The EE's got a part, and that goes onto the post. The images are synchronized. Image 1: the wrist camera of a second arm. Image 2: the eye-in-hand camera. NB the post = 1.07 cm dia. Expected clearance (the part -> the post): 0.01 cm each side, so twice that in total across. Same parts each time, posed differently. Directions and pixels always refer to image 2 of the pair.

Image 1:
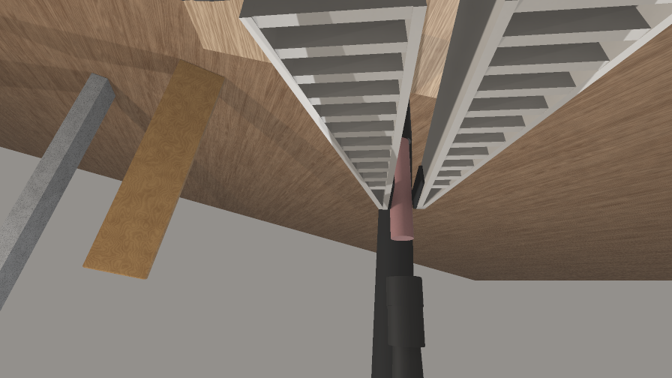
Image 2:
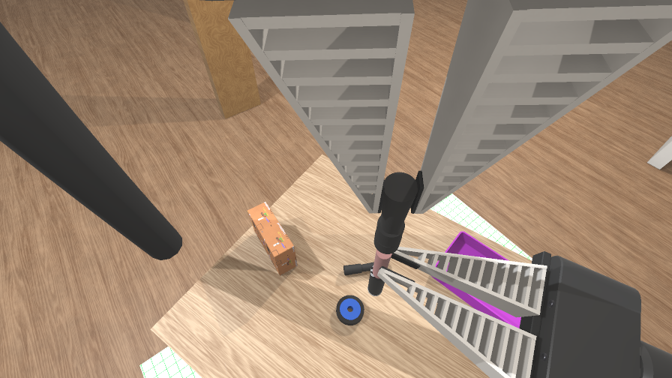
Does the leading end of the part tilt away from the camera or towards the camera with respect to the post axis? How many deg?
0°
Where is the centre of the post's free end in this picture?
[384, 251]
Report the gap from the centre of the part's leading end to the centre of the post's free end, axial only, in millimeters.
18

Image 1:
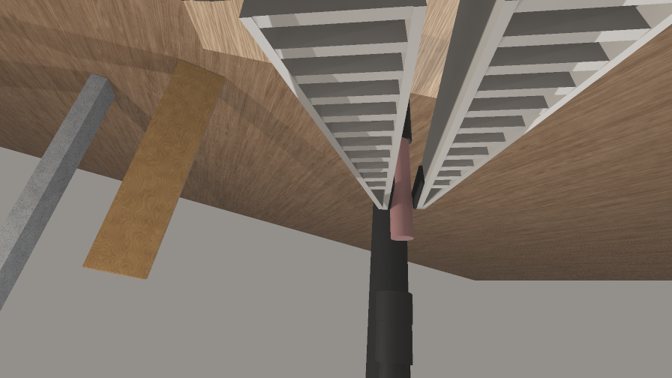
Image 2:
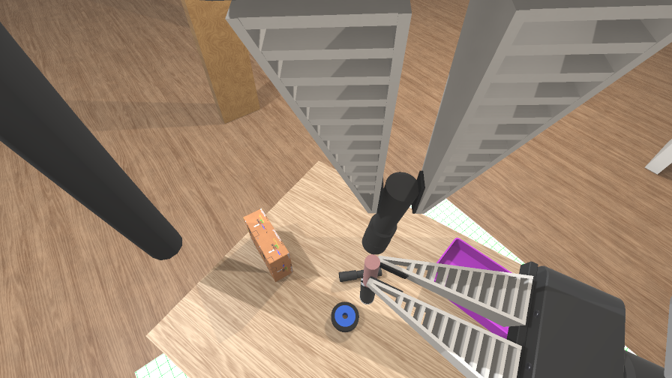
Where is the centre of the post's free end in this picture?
[372, 261]
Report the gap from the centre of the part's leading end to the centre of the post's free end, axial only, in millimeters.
25
